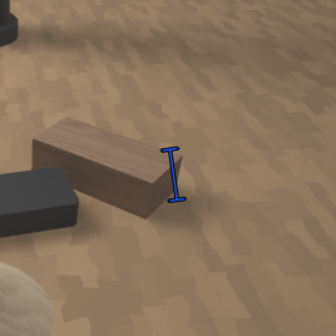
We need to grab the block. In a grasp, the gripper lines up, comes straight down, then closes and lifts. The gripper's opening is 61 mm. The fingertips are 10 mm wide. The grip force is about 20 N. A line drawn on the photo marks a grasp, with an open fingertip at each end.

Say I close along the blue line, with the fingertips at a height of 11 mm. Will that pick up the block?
No.
